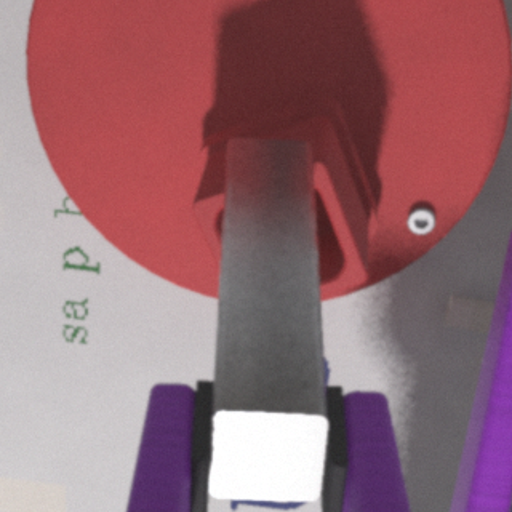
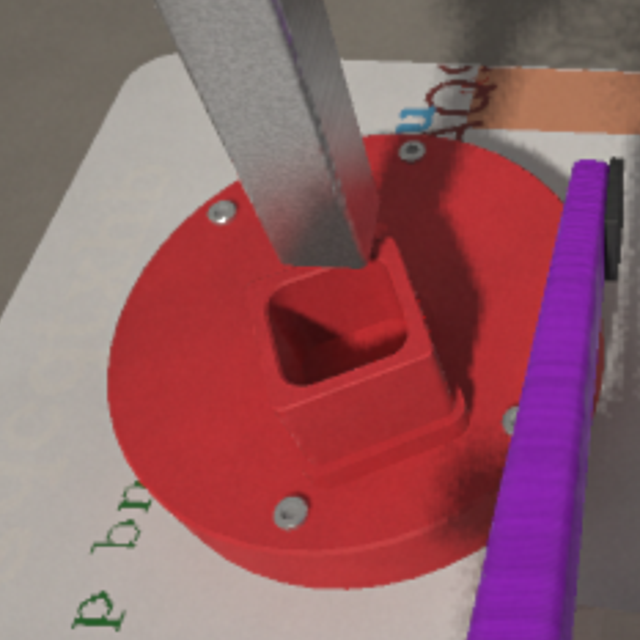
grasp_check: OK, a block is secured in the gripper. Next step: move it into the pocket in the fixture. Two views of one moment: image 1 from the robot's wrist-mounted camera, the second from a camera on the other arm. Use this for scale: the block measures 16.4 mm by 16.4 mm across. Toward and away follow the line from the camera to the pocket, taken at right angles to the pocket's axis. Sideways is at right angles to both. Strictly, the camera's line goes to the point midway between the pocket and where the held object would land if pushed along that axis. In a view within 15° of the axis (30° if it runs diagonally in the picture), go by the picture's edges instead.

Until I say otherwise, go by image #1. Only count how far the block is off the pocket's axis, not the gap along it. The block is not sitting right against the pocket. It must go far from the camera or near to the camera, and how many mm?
Far from the camera, by 16.0 mm.
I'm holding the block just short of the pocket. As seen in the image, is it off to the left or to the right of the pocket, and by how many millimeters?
To the left, 4.9 mm
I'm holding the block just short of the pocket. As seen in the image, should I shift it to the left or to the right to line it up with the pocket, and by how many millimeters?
To the right, 4.9 mm
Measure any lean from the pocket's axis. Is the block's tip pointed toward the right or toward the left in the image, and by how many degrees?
Toward the left, 5.3°
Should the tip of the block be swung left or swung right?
It should be swung right.
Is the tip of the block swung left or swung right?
It's swung left.
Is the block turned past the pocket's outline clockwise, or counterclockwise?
clockwise
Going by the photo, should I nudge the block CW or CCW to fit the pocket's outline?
Nudge it 24.4° CCW.
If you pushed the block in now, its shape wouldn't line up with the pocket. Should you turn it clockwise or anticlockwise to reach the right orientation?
Turn it anticlockwise.
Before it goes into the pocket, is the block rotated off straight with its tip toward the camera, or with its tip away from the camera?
It's rotated with its tip toward the camera.
